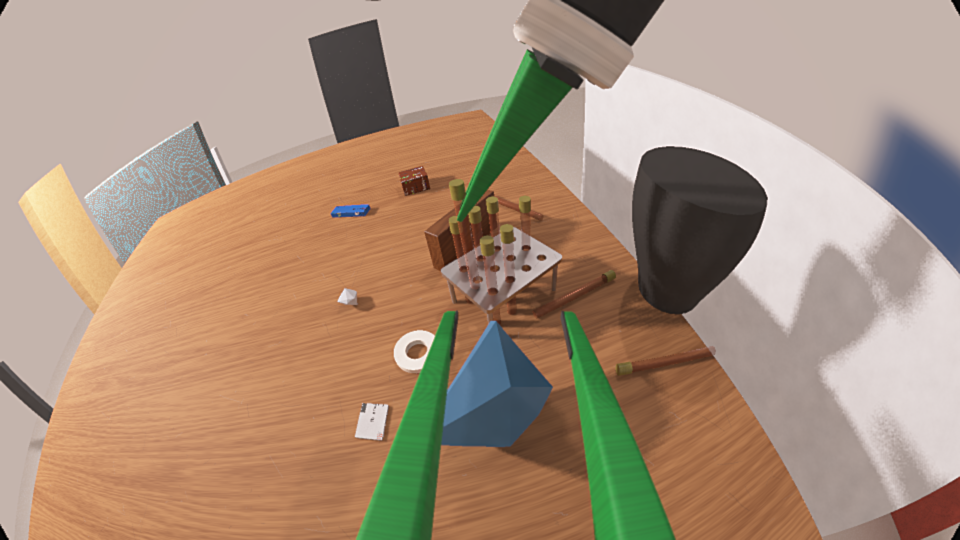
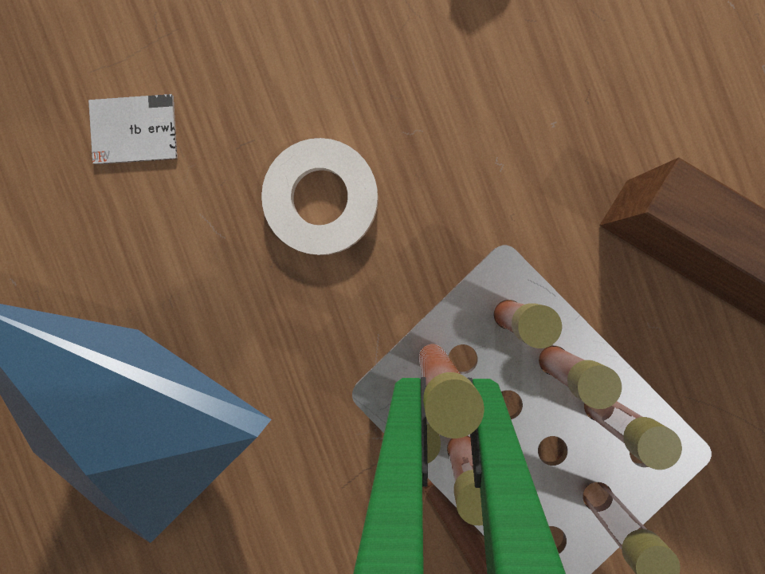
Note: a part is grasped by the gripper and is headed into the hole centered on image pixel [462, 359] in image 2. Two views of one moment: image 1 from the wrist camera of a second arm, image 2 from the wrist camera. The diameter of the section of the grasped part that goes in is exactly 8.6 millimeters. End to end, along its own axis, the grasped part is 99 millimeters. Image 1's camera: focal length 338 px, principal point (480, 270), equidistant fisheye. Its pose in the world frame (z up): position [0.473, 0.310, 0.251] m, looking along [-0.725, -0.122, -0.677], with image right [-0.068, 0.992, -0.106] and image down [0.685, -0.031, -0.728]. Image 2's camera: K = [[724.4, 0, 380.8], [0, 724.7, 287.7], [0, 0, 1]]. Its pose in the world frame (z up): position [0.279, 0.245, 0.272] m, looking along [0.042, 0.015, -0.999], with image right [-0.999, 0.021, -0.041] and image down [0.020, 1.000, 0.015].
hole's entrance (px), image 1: (477, 279)
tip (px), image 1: (475, 286)
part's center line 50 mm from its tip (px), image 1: (467, 239)
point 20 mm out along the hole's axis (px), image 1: (475, 262)
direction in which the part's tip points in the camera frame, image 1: [0.13, 0.73, 0.67]
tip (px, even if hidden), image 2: (432, 357)
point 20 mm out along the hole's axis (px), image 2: (467, 367)
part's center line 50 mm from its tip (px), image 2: (440, 376)
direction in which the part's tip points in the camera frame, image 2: [0.03, 0.01, 1.00]
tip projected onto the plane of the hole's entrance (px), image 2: (432, 356)
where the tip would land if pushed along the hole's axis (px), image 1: (476, 287)

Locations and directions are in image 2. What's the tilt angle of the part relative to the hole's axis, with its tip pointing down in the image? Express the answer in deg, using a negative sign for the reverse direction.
+1

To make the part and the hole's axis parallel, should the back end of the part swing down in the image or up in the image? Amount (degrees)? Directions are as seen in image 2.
down, 1 degree

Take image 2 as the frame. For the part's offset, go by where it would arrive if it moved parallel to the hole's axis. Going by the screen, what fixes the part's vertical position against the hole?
Bring it lower

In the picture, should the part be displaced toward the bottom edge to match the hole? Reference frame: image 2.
Yes

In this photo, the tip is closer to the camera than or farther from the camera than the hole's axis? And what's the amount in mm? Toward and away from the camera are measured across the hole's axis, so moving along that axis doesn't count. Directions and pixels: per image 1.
closer, 9.2 mm

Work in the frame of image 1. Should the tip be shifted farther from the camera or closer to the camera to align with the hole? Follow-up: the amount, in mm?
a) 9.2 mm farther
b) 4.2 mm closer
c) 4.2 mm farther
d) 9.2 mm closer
a
